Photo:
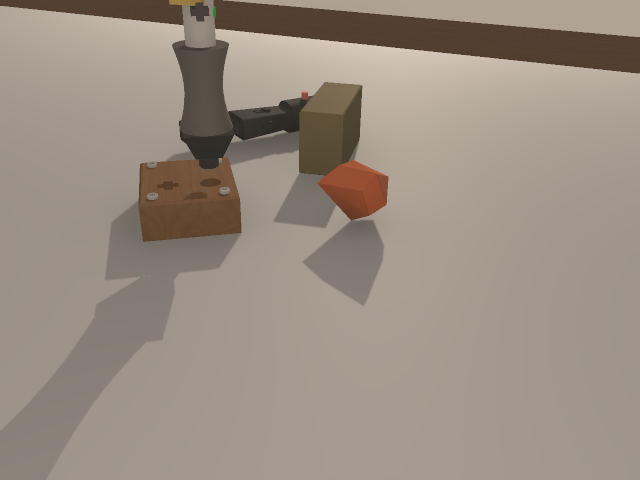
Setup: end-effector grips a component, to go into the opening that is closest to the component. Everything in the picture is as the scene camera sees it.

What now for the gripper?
It's lined up and straight, so guide it straight in.
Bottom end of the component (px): (209, 165)
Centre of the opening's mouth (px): (210, 182)
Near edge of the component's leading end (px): (209, 169)
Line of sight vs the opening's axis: 67 degrees
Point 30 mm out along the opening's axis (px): (205, 112)
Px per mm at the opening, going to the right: 2.4
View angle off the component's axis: 68 degrees
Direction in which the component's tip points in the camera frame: [-0.02, 0.88, 0.48]
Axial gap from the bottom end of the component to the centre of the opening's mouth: 0.76 cm
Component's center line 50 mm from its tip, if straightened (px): (200, 40)
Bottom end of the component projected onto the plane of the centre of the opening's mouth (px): (210, 182)
